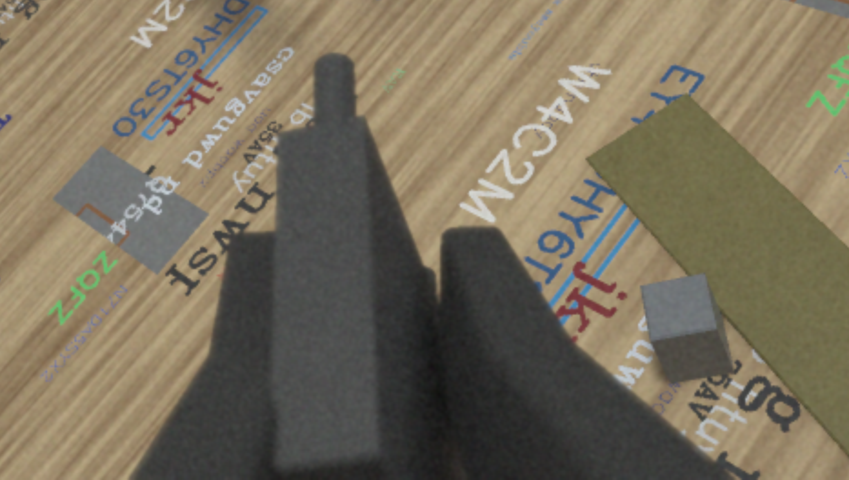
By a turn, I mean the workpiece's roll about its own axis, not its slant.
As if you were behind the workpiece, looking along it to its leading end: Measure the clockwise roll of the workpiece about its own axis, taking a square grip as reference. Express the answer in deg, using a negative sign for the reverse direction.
-18
